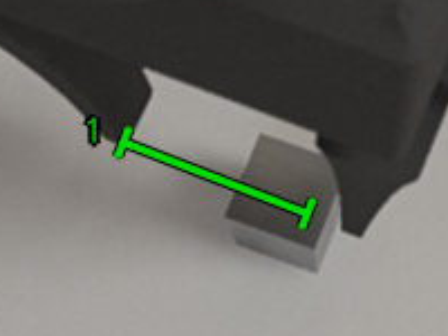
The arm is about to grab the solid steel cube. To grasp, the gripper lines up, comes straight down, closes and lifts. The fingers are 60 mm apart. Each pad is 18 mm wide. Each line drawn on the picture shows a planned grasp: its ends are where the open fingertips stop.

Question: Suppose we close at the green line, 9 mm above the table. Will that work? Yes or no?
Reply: No
